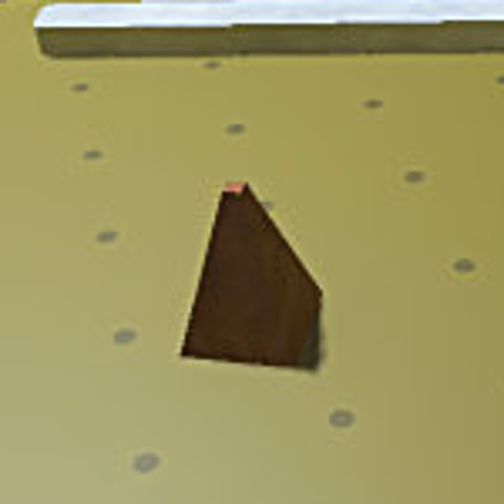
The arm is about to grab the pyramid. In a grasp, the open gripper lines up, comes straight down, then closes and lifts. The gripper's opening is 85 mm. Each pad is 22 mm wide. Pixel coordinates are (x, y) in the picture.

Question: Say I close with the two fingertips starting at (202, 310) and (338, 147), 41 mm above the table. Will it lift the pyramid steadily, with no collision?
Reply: Yes
